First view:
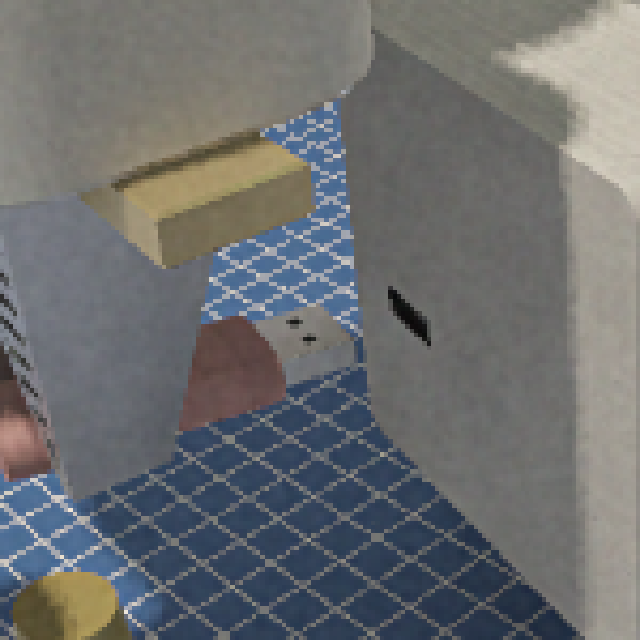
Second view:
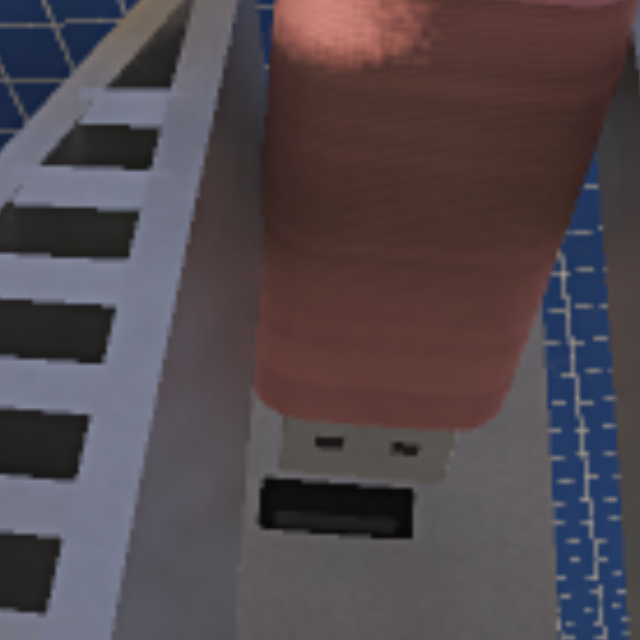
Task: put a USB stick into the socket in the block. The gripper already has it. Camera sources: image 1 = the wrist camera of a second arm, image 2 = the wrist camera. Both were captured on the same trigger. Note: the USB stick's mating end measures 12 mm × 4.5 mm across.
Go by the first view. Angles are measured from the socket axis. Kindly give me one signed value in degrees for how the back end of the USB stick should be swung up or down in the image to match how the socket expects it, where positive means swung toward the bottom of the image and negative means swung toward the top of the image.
+2°
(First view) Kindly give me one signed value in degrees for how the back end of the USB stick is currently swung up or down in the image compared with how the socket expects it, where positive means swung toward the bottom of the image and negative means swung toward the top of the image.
-2°
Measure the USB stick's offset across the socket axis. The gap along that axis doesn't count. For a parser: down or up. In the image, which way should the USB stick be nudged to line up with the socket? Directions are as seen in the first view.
down
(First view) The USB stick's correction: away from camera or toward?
Toward the camera.
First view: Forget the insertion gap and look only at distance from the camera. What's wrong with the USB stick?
Too far from the camera.
